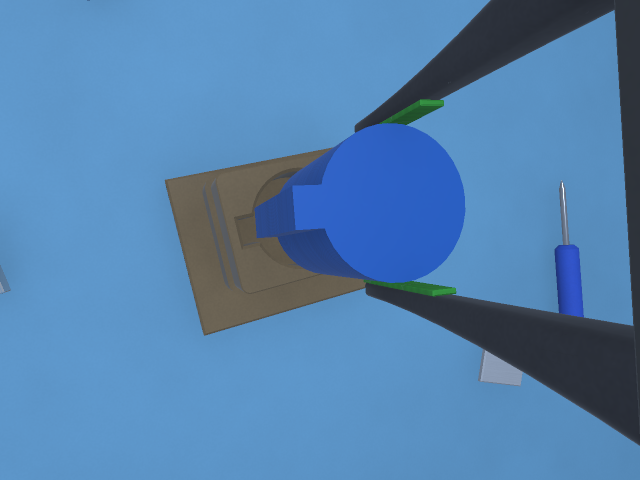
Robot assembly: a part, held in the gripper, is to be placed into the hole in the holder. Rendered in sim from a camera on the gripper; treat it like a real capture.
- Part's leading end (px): (328, 218)
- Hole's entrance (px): (302, 218)
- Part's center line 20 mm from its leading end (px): (355, 212)
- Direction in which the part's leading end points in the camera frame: [-0.30, 0.03, 0.95]
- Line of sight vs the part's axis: 19°
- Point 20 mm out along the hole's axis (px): (320, 214)
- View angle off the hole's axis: 16°
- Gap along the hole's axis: 26.0 mm
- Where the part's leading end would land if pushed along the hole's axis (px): (303, 222)
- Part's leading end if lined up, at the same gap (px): (327, 213)
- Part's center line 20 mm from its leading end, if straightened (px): (355, 214)
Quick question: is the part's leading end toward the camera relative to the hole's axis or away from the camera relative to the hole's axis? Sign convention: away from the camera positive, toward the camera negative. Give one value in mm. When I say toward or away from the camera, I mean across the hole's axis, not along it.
+0.1
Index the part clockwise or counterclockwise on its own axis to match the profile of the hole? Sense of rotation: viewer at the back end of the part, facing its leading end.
Counterclockwise
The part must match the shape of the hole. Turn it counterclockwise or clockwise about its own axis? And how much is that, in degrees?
10° counterclockwise
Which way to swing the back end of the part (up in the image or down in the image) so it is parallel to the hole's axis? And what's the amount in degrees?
1° down
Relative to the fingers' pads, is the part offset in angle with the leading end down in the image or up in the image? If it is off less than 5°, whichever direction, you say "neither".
neither
